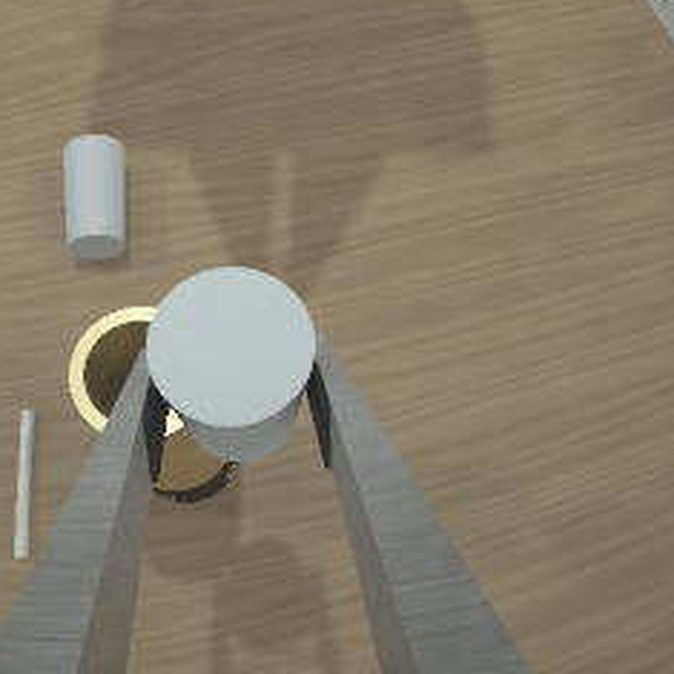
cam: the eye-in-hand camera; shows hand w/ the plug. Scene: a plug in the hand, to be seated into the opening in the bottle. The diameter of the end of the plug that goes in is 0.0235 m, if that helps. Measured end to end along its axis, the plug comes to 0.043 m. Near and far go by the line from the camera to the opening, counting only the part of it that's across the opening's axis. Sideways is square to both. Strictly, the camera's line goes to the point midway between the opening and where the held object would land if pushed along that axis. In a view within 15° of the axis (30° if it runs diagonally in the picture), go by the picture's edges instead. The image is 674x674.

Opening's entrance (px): (138, 372)
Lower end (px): (240, 409)
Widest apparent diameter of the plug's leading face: 109 px
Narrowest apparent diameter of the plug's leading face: 103 px
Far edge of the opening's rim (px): (119, 324)
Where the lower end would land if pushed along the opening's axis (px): (241, 417)
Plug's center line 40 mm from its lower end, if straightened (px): (231, 349)
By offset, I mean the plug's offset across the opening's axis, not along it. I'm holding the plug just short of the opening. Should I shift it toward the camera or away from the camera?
I should shift it away from the camera.
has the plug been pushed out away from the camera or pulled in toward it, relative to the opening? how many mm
pulled in toward the camera, 17.6 mm
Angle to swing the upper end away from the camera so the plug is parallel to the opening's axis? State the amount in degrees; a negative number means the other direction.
0
